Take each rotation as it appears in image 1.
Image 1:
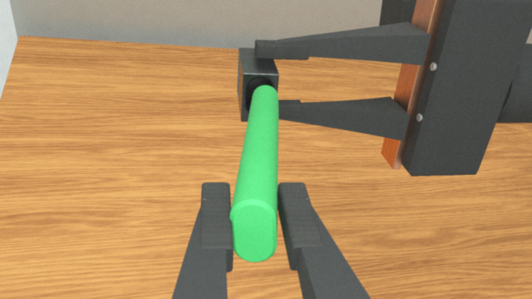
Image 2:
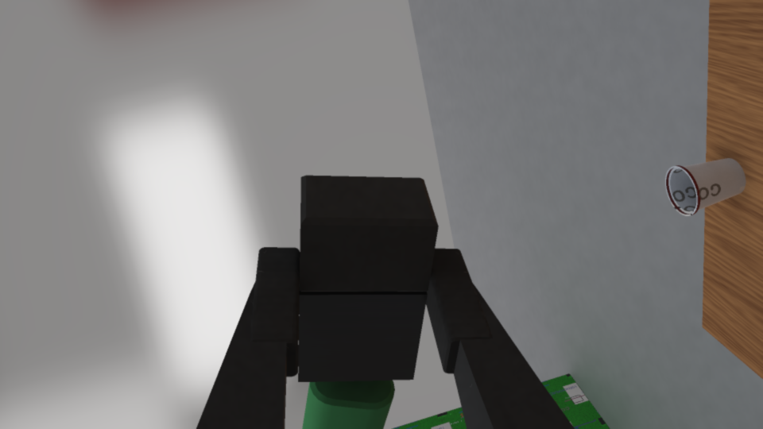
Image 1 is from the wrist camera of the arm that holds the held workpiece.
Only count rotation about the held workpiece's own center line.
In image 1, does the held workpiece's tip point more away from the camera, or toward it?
away

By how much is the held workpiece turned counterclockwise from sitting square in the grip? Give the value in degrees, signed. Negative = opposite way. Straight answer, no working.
+6
